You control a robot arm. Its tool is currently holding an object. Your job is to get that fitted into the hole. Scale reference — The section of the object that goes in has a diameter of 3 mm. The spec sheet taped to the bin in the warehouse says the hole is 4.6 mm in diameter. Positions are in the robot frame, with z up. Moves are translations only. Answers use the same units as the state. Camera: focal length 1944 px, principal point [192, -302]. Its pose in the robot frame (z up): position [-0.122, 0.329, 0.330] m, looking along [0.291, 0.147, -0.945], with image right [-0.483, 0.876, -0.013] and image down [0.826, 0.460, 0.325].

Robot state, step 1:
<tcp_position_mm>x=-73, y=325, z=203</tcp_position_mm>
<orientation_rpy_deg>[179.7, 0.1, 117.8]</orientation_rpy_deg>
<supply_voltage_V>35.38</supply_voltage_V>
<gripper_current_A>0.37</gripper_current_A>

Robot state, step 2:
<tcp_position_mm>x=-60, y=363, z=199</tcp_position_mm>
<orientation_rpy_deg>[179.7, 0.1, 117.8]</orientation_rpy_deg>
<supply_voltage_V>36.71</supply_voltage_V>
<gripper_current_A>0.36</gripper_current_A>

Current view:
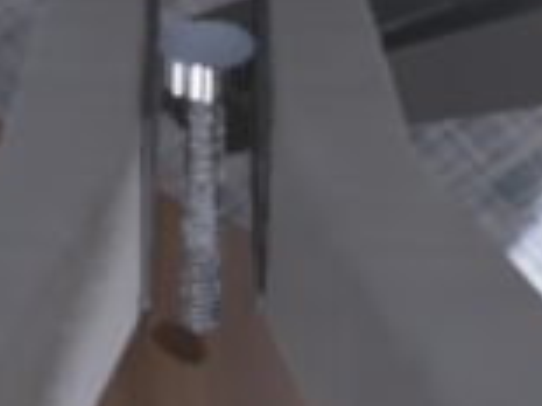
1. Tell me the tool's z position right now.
199 mm

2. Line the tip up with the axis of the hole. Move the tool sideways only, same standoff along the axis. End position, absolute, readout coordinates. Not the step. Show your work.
Now at x=-60, y=363, z=199
Move by x=0, y=-1, z=0
x: -60 + 0 = -60
y: 363 - 1 = 362
z: 199 + 0 = 199
=> x=-60, y=362, z=199

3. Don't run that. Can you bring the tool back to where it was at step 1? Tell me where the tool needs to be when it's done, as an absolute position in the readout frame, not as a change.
x=-73, y=325, z=203
